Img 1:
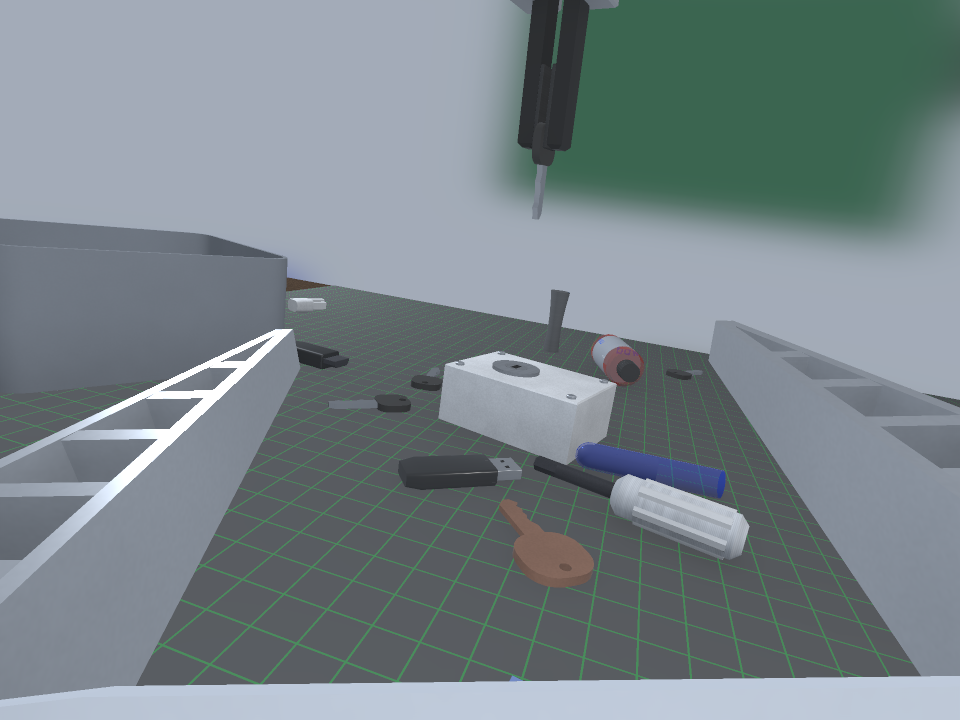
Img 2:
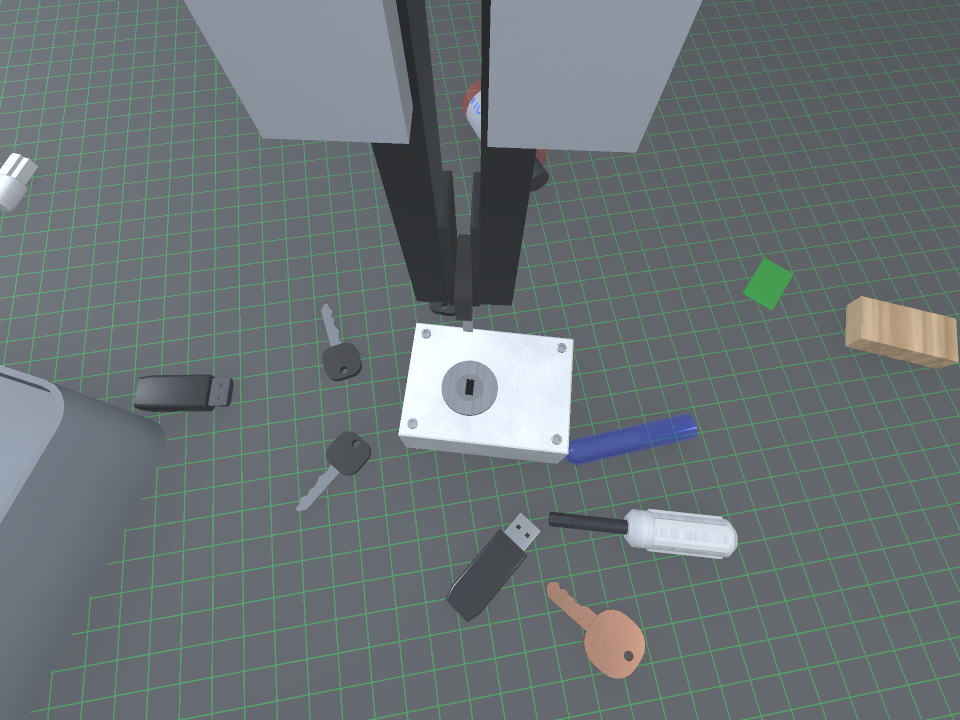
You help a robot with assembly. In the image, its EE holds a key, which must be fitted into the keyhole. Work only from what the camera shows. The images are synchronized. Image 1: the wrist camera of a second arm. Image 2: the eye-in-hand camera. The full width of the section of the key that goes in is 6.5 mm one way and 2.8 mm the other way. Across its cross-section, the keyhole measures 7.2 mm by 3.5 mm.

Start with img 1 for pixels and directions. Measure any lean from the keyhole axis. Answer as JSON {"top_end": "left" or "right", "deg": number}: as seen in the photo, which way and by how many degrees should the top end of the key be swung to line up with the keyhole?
{"top_end": "right", "deg": 2}
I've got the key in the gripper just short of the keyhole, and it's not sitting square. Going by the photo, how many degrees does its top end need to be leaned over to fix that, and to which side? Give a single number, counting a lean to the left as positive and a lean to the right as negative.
-2°
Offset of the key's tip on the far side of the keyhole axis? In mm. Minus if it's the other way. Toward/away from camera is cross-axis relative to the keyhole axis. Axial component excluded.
-3.7
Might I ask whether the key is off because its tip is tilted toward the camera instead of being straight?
No
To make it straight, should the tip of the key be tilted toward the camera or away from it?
The tip should be tilted 2° toward the camera.
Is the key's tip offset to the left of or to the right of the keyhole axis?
left
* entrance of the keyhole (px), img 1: (516, 366)
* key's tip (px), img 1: (535, 219)
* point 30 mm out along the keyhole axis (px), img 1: (525, 310)
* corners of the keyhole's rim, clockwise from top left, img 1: (510, 366), (516, 364), (522, 366), (515, 368)
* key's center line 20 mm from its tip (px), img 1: (540, 176)
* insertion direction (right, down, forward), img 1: [-0.13, 0.96, 0.24]
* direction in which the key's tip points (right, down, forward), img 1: [-0.10, 0.96, 0.28]
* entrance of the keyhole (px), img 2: (469, 387)
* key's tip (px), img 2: (468, 328)
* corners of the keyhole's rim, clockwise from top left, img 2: (466, 379), (474, 379), (472, 395), (464, 394)
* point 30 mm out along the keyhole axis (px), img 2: (469, 365)
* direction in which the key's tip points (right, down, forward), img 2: [0.00, 0.29, 0.96]
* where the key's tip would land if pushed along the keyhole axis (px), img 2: (468, 396)
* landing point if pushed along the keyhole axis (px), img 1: (512, 367)
